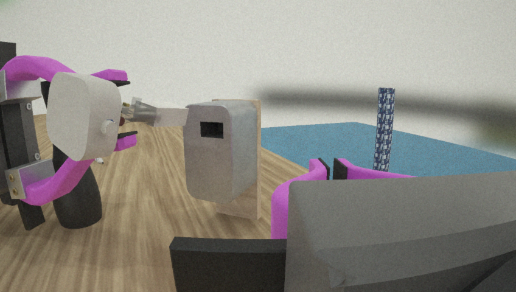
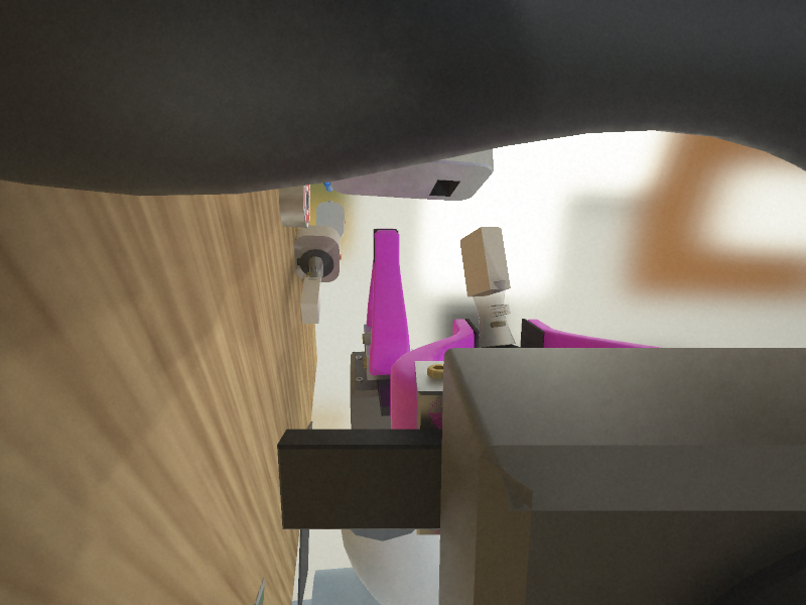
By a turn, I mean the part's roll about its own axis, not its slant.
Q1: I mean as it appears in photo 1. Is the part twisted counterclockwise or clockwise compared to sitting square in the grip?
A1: clockwise

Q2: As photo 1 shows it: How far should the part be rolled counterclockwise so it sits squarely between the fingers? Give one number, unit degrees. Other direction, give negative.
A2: 22

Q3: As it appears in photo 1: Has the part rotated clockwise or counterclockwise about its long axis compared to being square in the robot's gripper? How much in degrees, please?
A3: clockwise, 22 degrees

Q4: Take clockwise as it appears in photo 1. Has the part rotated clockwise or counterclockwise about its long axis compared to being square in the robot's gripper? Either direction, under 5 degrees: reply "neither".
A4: clockwise
